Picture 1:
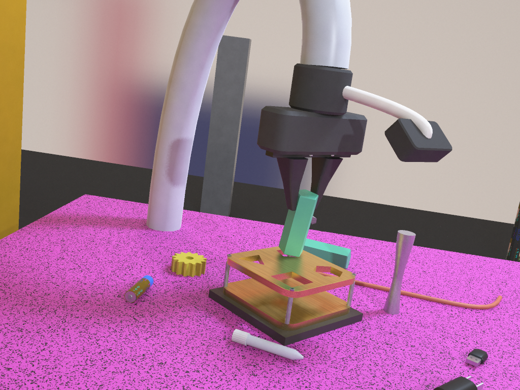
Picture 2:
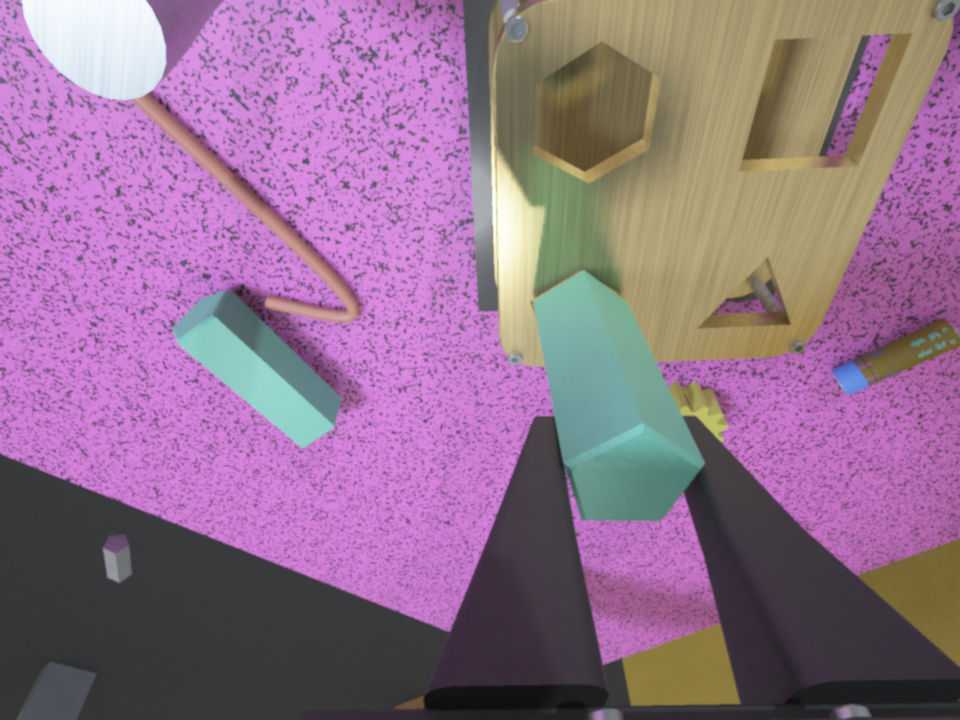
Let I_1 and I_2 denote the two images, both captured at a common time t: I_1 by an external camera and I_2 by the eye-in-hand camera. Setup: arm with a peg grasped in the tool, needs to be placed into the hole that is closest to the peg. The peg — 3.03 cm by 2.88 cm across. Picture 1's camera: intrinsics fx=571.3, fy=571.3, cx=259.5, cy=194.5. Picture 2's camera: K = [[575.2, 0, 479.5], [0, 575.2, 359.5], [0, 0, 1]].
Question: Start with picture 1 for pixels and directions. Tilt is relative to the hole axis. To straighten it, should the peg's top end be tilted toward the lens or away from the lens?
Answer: Away from the lens, 6 degrees.
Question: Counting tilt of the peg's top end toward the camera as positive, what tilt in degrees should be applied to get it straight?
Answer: -6°
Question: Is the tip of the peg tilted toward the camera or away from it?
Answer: away
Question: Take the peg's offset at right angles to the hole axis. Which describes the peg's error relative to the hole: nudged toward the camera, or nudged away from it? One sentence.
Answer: It's nudged toward the camera.
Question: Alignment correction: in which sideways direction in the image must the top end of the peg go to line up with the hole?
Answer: Left
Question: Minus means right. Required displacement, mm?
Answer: 1.0 mm
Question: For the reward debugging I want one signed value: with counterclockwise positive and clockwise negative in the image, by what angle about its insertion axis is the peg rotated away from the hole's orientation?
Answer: -3°
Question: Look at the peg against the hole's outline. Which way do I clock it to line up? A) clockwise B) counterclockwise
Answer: B
